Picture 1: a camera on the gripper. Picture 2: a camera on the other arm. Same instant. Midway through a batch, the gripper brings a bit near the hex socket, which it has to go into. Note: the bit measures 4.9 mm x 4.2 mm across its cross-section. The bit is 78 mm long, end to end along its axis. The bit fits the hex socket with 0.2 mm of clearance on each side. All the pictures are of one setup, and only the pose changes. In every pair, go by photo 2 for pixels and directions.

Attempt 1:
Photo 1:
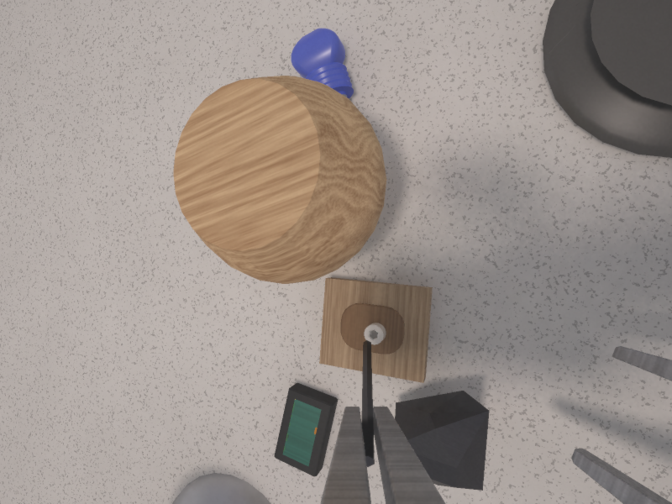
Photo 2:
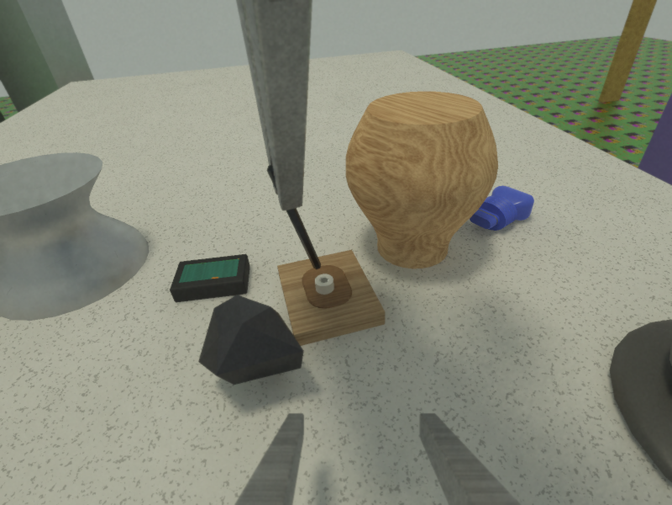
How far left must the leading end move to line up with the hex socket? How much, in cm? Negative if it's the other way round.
-0.30
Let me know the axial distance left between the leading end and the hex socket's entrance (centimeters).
1.05 cm

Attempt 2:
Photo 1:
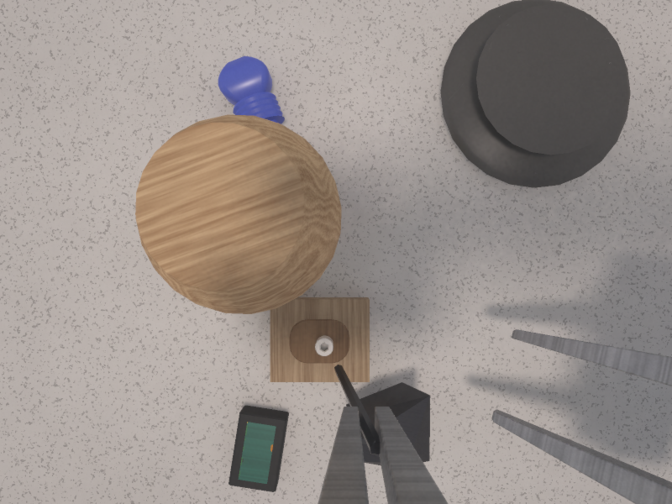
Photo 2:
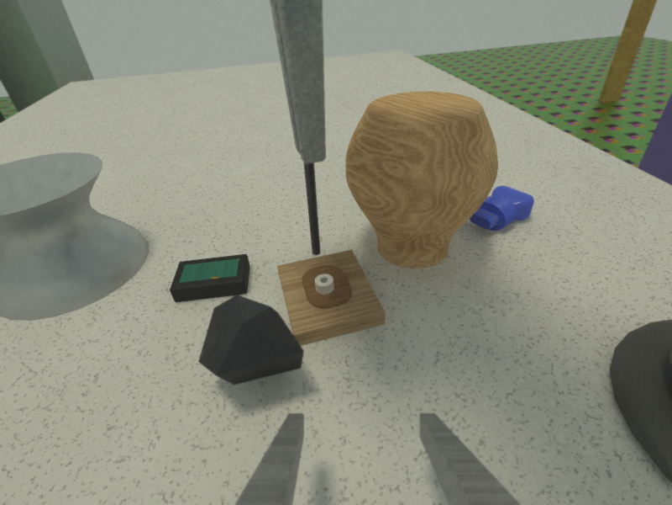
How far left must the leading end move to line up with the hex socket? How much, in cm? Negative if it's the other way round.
-0.26
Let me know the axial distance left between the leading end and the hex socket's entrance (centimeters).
2.73 cm

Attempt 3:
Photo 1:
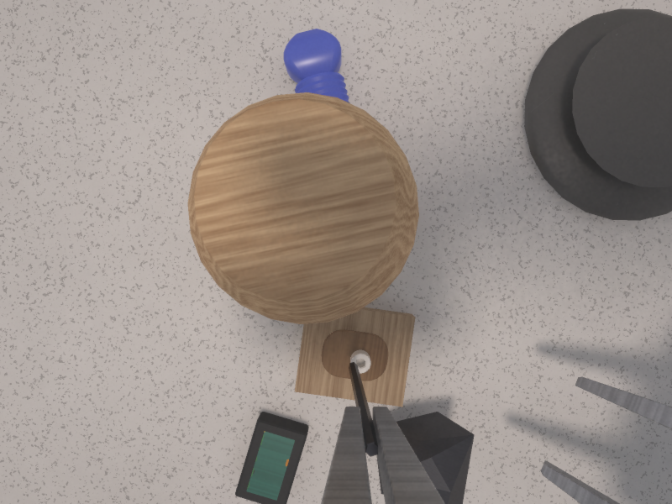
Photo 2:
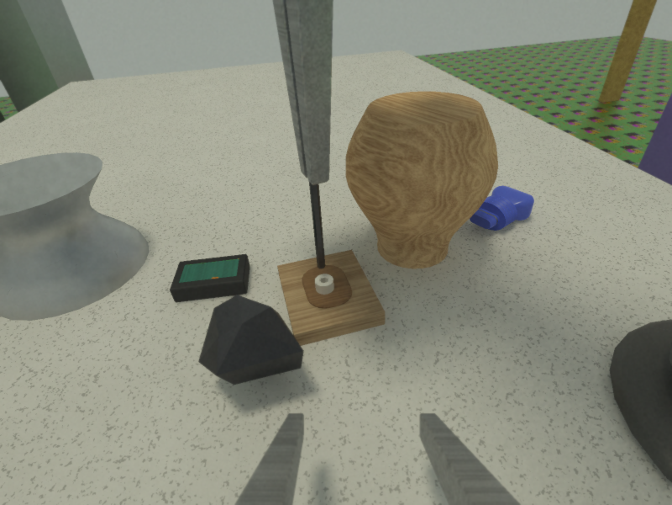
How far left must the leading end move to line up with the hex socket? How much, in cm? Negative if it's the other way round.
-0.08
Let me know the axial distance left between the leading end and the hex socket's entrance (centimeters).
0.62 cm

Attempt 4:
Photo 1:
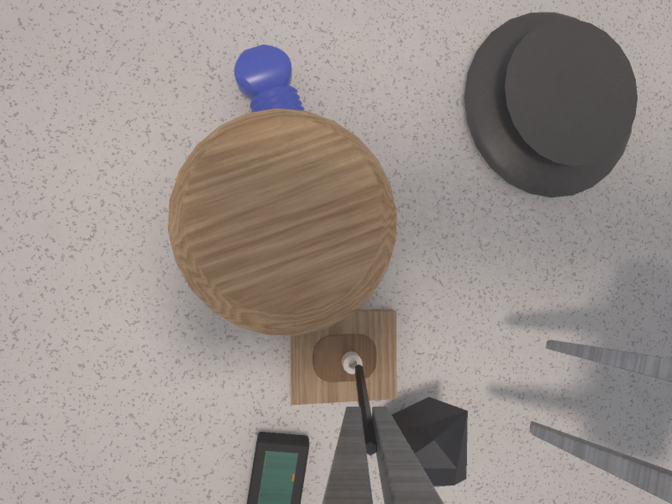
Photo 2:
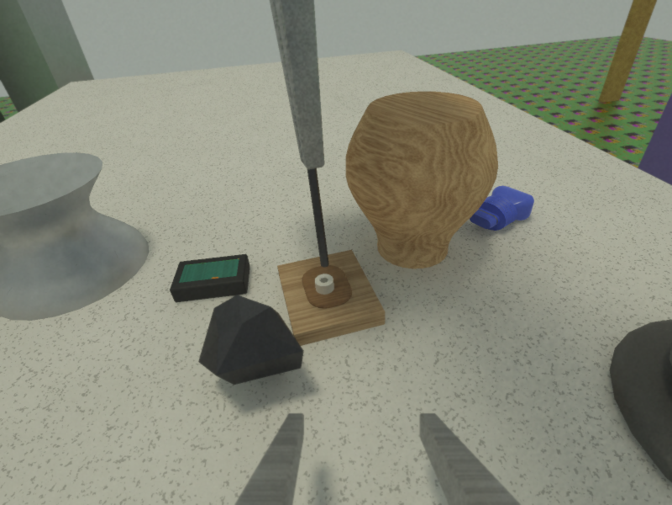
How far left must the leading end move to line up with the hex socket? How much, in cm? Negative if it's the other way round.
+0.14
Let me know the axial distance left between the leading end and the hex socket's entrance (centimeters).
1.11 cm

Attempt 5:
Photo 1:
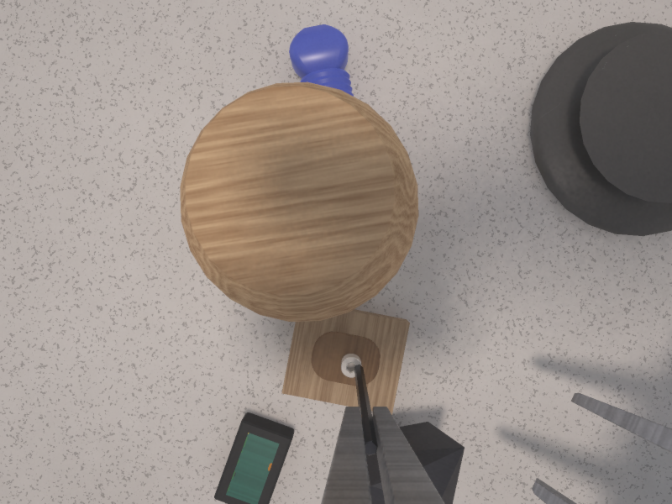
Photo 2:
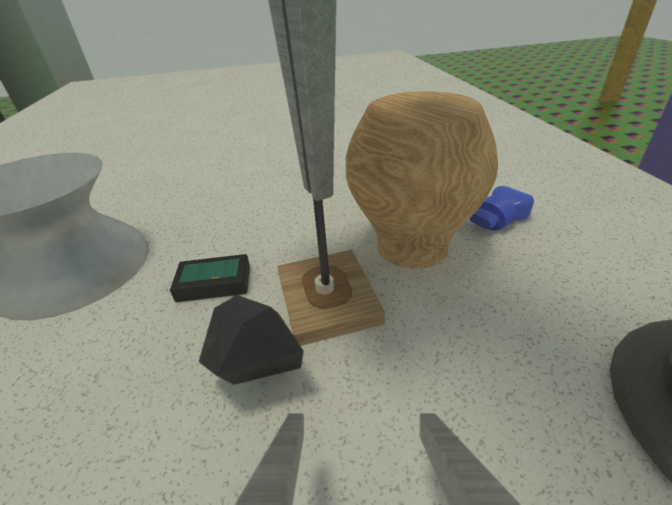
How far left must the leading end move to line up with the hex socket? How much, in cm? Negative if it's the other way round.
+0.09
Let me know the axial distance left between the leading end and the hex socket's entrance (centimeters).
0.01 cm
